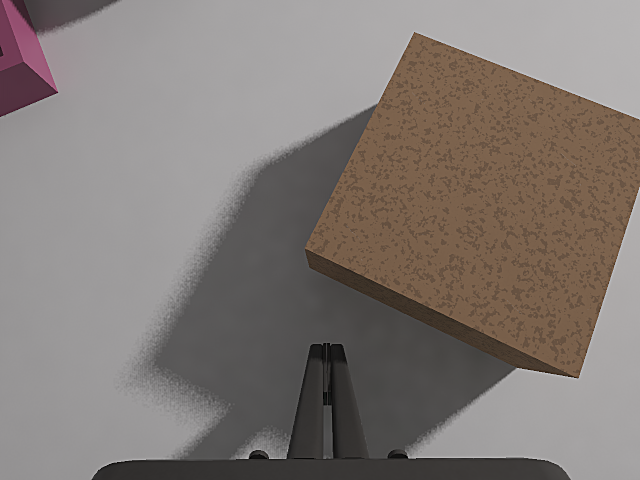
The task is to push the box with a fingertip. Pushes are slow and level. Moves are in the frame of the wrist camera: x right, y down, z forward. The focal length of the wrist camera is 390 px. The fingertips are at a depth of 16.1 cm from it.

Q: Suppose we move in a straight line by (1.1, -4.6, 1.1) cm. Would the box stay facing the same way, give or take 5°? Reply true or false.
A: false
